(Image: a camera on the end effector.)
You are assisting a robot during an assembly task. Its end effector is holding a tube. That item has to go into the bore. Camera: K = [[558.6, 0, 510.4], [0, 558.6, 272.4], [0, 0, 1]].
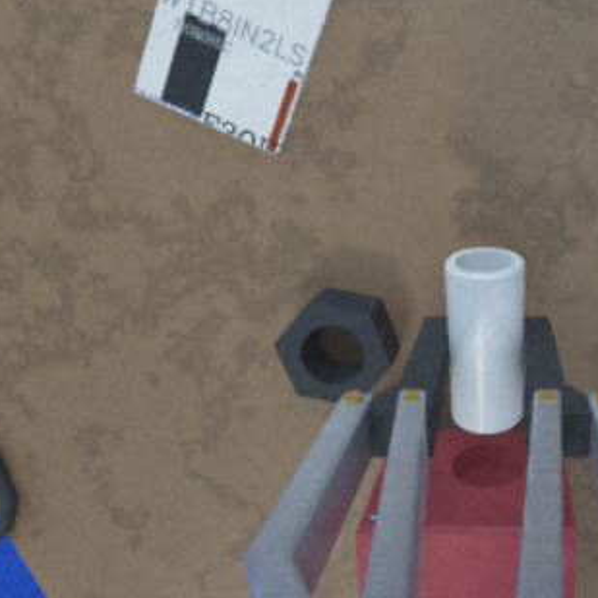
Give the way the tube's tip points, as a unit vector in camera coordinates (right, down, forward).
[0.00, 0.92, 0.39]

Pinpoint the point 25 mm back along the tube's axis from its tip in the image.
(486, 347)

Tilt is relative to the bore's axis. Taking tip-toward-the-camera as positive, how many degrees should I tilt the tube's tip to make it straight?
8 degrees

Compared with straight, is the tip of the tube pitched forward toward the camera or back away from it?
The tip is pitched back away from the camera.

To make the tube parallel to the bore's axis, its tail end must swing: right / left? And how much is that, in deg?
right, 1°

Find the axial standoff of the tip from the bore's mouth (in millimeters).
23 mm

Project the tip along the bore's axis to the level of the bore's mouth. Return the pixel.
(488, 469)

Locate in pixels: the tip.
(487, 410)

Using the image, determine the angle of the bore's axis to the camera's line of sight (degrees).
56°

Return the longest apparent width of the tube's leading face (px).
70 px

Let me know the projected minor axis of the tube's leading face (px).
43 px

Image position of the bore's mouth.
(489, 464)

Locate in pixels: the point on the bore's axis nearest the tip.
(489, 406)

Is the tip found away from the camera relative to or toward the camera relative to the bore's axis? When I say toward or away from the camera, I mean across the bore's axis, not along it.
toward

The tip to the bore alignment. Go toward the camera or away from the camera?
away
